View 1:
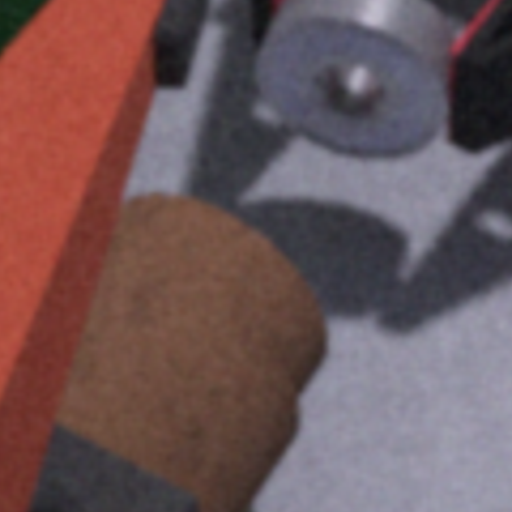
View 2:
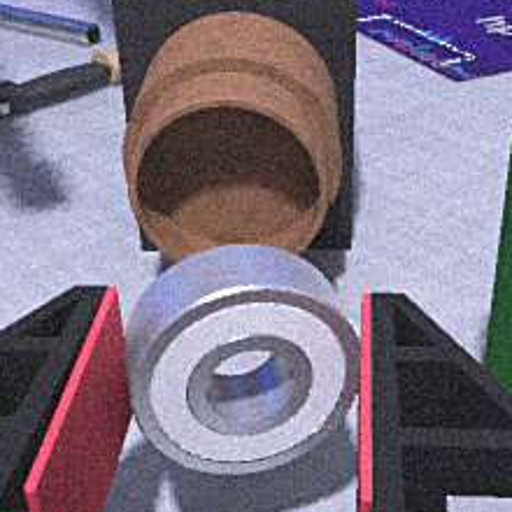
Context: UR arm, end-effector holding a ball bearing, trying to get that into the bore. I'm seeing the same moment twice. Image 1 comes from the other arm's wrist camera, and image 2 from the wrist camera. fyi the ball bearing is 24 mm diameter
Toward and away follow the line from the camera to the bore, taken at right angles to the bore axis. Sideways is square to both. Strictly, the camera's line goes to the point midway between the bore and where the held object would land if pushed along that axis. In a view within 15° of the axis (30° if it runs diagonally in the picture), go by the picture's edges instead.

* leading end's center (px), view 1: (350, 91)
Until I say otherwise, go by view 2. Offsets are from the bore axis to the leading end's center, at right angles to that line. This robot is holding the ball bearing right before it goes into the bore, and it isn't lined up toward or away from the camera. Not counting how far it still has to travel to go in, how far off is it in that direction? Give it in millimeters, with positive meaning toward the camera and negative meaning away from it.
-1.0 mm
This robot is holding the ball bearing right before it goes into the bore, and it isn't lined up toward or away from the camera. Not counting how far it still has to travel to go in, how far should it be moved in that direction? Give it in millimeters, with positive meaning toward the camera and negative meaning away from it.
+1.0 mm
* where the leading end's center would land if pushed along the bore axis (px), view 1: (200, 284)
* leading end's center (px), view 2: (235, 341)
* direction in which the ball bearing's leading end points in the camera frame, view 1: [-0.26, 0.65, -0.71]
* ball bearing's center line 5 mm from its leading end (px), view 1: (362, 63)
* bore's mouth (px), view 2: (228, 194)
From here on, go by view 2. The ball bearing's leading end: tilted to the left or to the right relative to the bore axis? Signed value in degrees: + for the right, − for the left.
-14
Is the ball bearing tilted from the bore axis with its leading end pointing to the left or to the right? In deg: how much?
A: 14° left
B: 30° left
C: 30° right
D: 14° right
A
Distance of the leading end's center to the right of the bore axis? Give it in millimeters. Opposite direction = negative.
2.8
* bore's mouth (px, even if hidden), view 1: (220, 286)
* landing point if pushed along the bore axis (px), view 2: (248, 203)
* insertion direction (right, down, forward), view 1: [-0.48, 0.59, -0.64]
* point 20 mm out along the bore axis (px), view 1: (315, 162)
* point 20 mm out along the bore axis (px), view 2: (218, 270)
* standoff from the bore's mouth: 32.8 mm
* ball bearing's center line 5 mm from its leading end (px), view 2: (244, 368)
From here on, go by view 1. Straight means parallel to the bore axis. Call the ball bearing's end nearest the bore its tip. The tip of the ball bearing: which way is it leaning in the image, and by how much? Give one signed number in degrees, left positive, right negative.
-12°
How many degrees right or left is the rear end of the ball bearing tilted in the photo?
12° left.
